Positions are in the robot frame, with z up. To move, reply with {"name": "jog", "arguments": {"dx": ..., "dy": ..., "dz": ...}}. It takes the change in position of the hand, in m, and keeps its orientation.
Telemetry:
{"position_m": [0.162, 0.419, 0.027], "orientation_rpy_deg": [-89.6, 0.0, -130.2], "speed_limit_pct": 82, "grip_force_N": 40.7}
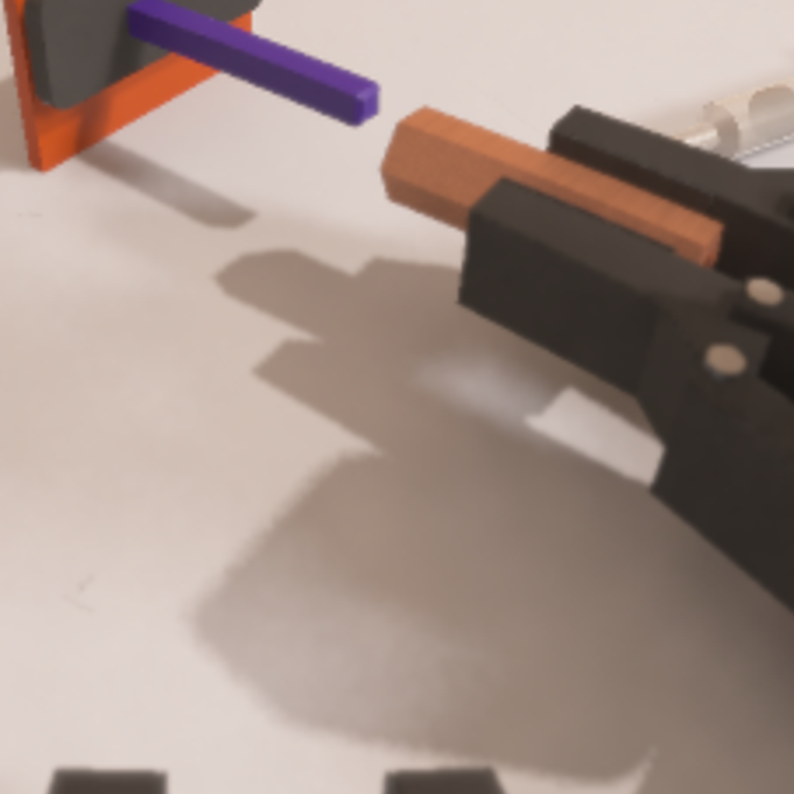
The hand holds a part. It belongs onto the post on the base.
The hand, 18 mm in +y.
{"name": "jog", "arguments": {"dx": 0.000, "dy": 0.018, "dz": 0.000}}
